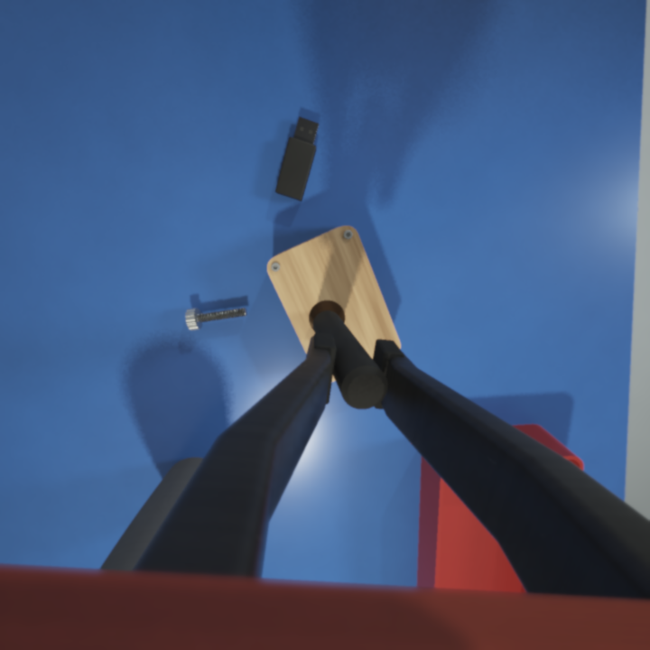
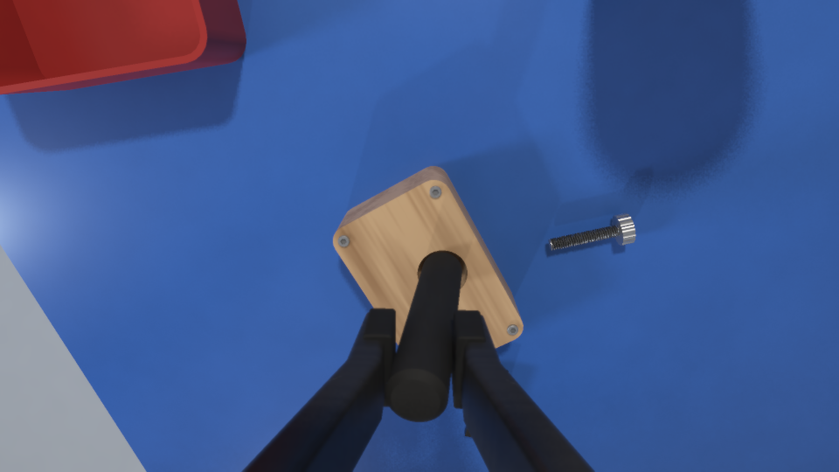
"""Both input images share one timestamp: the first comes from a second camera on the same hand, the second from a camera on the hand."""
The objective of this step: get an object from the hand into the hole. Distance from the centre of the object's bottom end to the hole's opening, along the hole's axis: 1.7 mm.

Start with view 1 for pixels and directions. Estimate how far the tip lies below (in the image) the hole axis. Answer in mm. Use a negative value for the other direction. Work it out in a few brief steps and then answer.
Tip at [326, 323], hole at [327, 318]
Gap along the axis ≈ 1.7 mm
Pushed straight in, it lands at [326, 323]
Its miss has a component of 4.9 px toward the bottom of the picture
Scale that way ≈ 1.62 px/mm
Offset = 4.9 / 1.62 = 3.0 mm
Answer: 3.0
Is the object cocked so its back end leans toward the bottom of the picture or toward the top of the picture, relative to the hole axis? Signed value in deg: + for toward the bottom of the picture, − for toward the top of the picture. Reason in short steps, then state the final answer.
Tip at [326, 323]
50 mm back along its center line: [344, 353]
If it were straight, that would be at [332, 352]
The difference has a component of 1.4 px toward the bottom of the picture
At about 2.09 px/mm, that's 1.4 / 2.09 = 0.7 mm
Its back end leans asin(0.7 / 50) = 1° that way, so its tip points toward the top of the picture
Answer: 1
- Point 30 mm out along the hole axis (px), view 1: [330, 332]
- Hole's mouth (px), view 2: [442, 273]
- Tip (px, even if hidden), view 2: [442, 269]
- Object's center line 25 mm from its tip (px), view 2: [437, 294]
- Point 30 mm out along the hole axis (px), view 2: [444, 306]
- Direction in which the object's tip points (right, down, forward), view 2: [0.13, -0.33, 0.94]
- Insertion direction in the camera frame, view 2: [0.02, -0.33, 0.94]
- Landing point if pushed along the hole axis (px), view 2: [442, 267]
